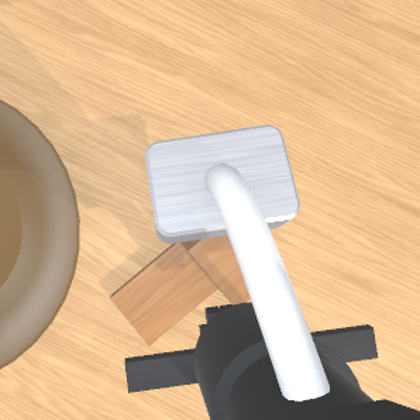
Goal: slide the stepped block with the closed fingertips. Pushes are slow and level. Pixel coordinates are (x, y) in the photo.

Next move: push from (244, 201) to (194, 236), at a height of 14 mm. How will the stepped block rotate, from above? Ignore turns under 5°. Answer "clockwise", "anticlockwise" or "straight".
anticlockwise
